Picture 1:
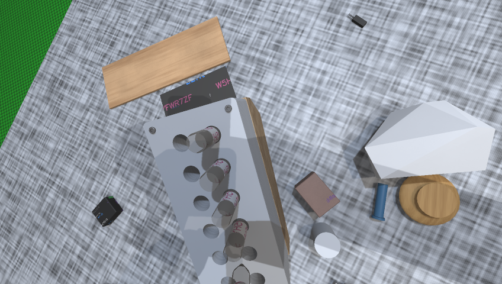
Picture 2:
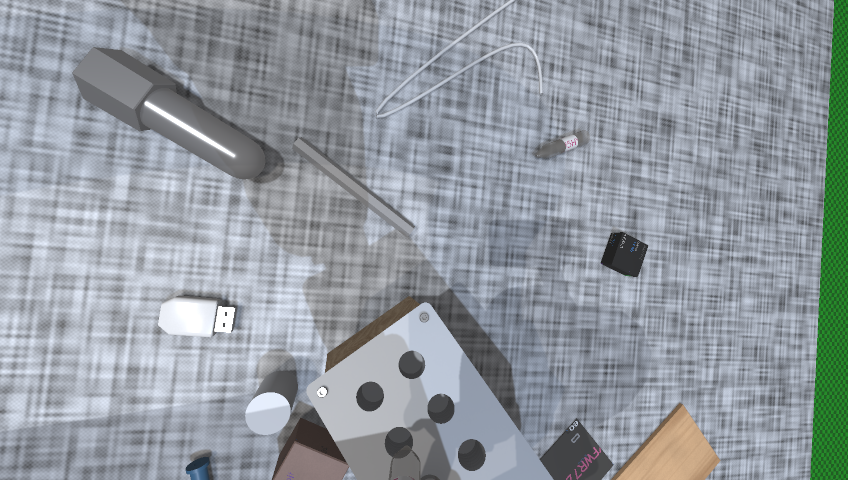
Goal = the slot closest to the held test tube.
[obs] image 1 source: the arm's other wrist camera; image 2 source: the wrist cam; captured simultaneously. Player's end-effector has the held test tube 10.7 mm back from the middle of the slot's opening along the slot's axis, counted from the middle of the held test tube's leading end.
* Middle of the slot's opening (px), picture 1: [248, 253]
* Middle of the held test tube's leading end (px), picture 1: [241, 265]
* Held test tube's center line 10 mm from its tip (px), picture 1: [241, 276]
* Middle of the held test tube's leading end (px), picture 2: [406, 448]
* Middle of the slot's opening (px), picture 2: [398, 442]
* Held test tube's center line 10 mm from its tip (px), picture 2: [405, 466]
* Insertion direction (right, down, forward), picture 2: [-0.06, 0.27, 0.96]
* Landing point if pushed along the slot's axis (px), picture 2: [406, 440]
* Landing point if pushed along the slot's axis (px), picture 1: [244, 252]
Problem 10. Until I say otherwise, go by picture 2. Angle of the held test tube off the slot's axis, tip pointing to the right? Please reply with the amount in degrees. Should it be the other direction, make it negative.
3.1
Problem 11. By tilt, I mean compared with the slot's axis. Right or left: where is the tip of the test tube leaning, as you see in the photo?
right
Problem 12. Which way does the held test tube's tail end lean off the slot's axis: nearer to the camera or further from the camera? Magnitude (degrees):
14.3° further
